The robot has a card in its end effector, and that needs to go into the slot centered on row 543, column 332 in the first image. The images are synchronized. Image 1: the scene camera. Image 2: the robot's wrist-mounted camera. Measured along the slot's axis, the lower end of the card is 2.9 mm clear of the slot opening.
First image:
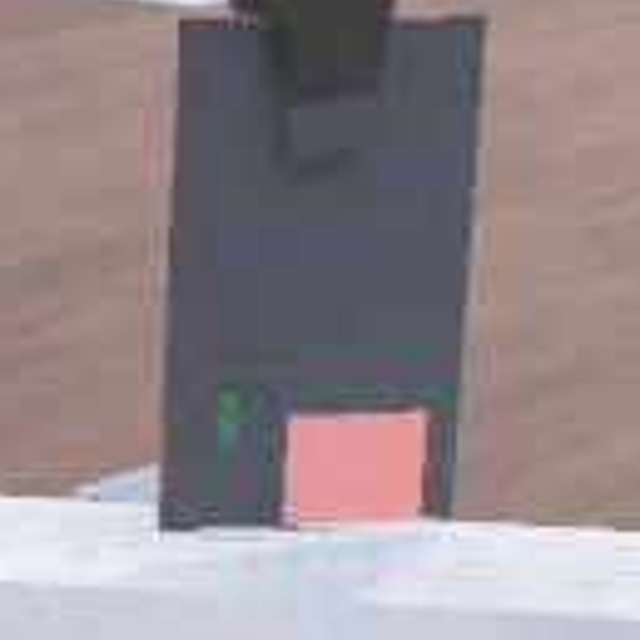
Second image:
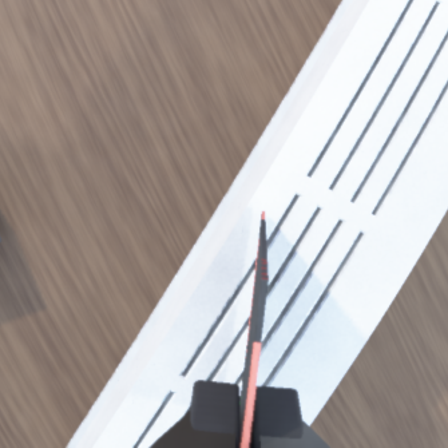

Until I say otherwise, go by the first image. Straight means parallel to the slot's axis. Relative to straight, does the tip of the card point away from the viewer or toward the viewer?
toward

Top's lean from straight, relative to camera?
5° away from the camera.

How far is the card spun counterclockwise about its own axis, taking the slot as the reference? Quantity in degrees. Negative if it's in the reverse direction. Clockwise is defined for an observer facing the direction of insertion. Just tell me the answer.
25

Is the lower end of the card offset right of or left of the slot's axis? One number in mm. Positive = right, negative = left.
-4.6

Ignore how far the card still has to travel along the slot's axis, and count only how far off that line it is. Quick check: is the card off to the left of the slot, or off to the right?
It's off to the left.
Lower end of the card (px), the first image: (305,524)
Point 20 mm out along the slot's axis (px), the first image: (339,431)
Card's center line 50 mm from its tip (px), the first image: (322,233)
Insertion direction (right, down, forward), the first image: [-0.01, 0.94, 0.35]
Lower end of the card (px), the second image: (251,319)
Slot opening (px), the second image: (261,301)
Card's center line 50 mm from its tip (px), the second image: (246,388)
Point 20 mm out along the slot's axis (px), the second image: (269,325)
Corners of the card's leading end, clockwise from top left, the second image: (260,216), (264,216), (241,415), (238,415)
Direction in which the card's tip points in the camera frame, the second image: [0.03, 0.13, 0.99]
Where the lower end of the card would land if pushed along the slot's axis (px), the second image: (250,316)
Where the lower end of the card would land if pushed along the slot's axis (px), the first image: (304,541)
